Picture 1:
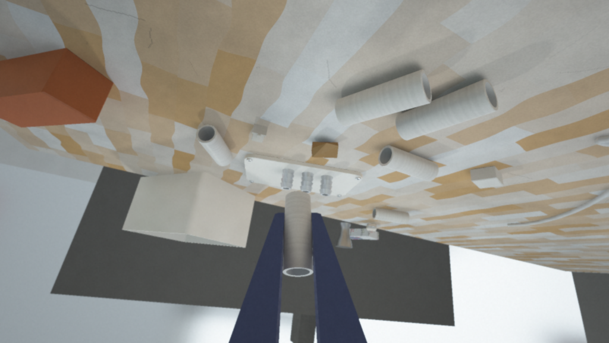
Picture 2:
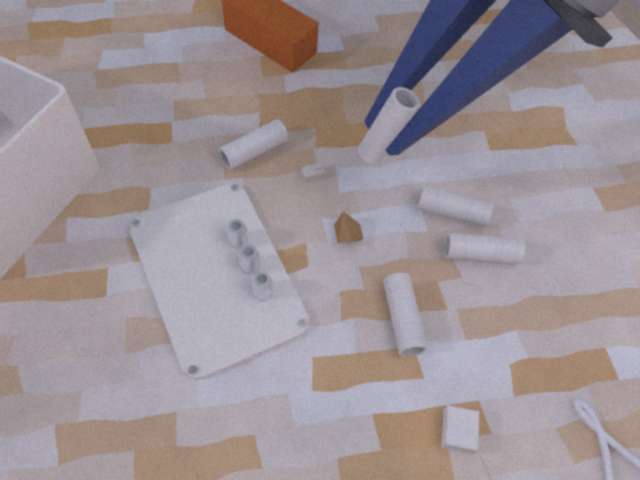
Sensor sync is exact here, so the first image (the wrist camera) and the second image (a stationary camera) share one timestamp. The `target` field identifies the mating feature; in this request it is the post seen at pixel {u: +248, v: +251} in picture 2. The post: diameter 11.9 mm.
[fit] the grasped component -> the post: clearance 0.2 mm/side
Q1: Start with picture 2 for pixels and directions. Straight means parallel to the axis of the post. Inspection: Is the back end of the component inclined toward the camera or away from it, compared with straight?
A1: The back end is inclined 3.7° away from the camera.

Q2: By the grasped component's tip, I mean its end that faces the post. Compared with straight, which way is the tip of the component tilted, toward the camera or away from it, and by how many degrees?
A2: Toward the camera, 3.7°

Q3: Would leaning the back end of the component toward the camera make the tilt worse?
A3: No

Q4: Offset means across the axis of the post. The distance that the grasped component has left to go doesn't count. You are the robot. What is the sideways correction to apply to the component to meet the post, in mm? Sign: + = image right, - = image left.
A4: -65.7 mm

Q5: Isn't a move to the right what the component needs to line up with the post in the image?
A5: No

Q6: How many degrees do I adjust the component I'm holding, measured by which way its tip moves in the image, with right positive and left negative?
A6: 17.1°

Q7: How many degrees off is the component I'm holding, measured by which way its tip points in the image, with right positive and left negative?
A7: -17.1°

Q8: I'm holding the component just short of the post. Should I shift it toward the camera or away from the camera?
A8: I should shift it toward the camera.

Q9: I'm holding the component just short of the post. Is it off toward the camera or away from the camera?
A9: It's off away from the camera.
